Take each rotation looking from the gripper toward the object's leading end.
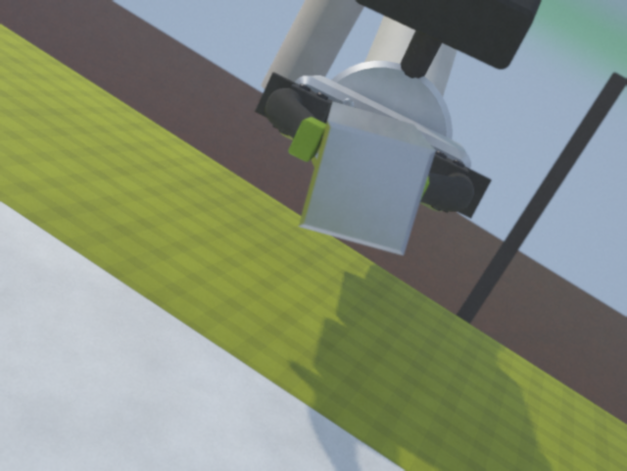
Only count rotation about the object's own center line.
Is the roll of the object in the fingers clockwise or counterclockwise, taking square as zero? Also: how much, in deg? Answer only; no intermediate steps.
Clockwise, 10 degrees

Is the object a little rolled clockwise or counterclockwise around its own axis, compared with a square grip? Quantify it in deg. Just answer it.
Clockwise, 10 degrees
